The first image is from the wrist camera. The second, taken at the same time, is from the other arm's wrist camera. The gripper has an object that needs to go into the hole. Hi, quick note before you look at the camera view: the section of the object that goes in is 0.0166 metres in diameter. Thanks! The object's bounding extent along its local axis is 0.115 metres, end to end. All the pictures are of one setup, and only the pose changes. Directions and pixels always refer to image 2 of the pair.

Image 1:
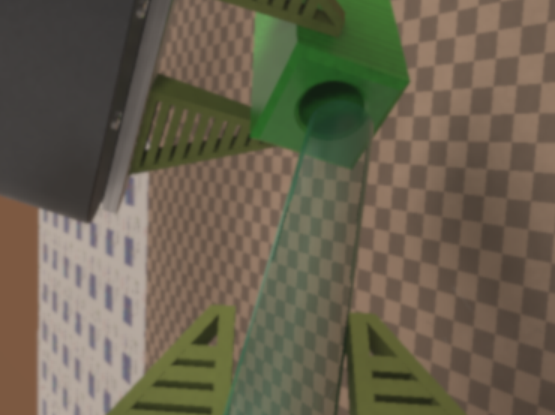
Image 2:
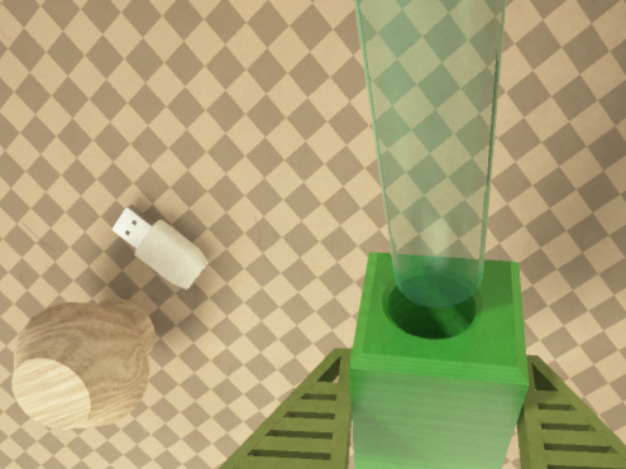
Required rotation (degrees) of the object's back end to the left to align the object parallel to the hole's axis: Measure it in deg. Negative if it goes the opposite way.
-4
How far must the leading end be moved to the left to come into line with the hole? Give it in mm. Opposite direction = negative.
0.6
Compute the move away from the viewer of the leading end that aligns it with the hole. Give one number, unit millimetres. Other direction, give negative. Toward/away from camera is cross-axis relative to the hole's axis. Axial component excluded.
-2.7
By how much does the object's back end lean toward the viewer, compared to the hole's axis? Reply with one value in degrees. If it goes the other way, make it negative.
12
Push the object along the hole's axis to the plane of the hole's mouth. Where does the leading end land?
(436, 291)

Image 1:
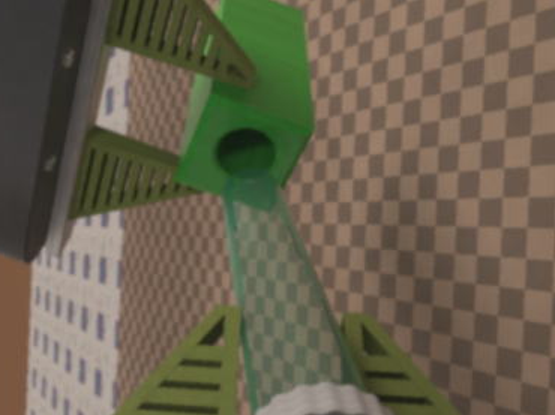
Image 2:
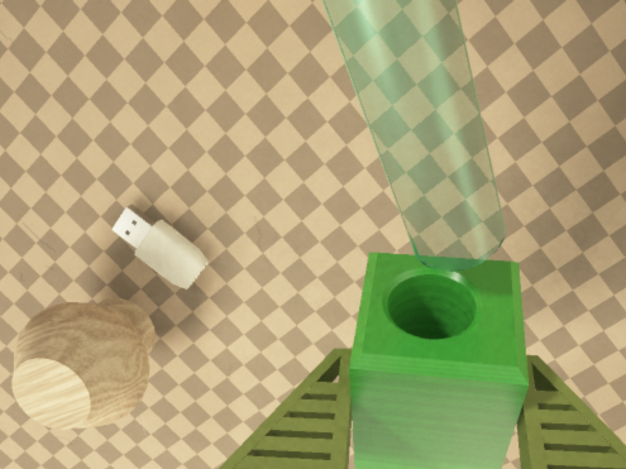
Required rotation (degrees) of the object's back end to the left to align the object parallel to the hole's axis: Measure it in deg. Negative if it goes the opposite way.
-18
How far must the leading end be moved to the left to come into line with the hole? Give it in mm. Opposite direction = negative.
3.8
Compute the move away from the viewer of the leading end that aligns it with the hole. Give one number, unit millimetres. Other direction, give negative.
-3.9
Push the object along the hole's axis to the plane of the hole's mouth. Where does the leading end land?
(453, 289)

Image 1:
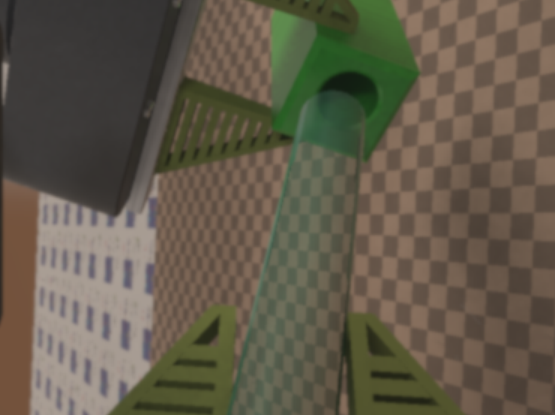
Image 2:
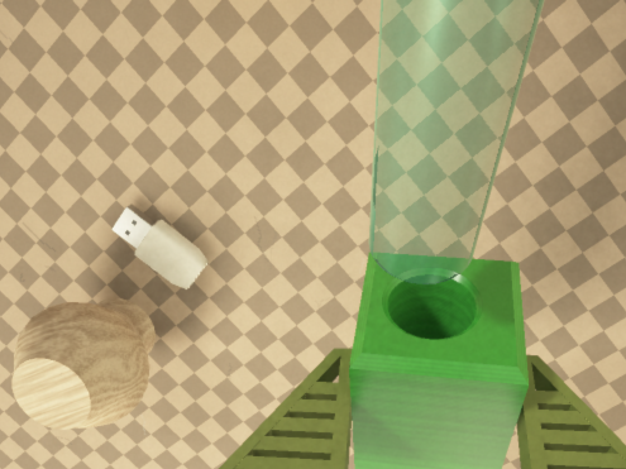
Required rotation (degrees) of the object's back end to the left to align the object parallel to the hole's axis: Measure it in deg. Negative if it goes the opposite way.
3
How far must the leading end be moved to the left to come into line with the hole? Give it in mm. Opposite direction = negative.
-2.8
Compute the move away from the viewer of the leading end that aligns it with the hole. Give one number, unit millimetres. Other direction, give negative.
7.8
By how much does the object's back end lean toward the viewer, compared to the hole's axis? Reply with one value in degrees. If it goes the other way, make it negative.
8
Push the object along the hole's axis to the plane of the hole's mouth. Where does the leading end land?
(414, 330)

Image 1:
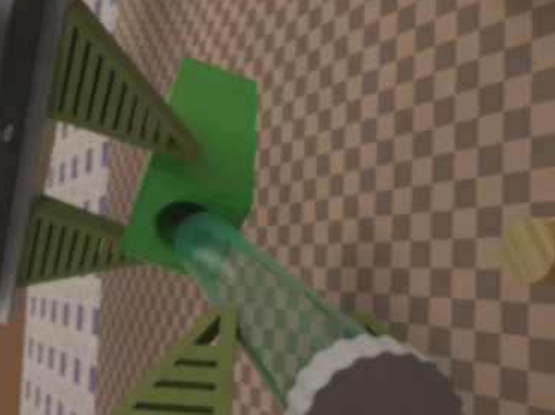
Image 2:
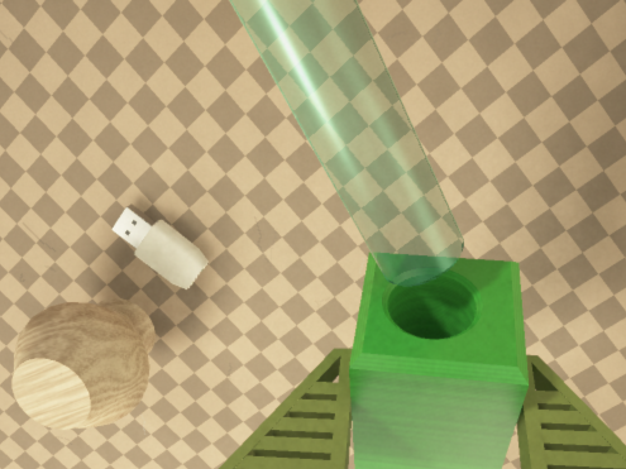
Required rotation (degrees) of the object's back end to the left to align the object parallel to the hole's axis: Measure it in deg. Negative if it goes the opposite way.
-26
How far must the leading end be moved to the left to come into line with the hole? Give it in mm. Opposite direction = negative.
-2.1
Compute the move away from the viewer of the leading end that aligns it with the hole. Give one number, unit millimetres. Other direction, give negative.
-5.2
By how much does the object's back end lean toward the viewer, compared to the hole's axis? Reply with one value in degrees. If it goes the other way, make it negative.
-7
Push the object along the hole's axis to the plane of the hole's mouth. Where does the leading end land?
(423, 281)

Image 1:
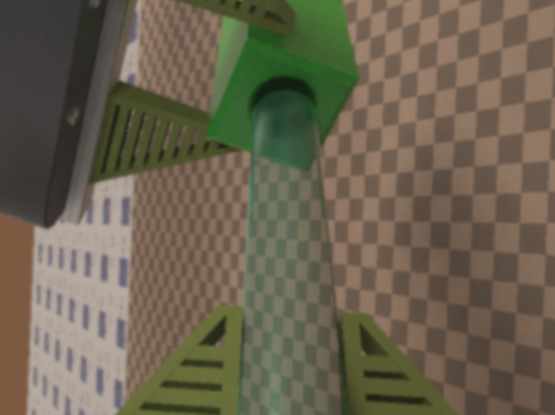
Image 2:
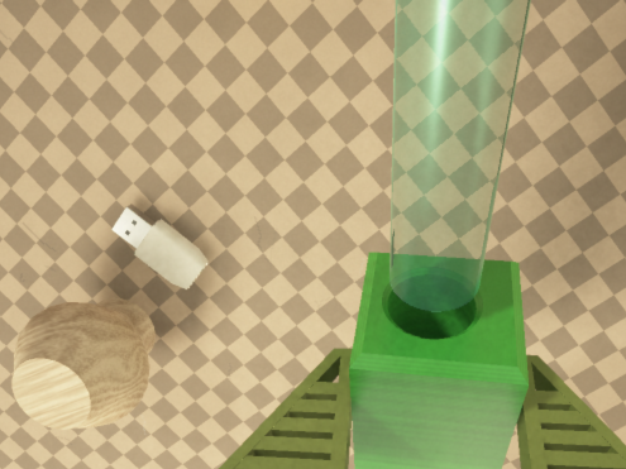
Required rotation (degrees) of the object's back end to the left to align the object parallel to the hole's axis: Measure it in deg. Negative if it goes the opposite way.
0
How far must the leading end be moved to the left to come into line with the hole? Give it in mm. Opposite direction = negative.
0.0
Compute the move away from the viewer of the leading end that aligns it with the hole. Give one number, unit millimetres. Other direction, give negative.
0.0
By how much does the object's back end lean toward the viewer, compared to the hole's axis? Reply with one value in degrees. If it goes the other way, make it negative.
0
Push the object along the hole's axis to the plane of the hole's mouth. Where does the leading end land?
(431, 301)
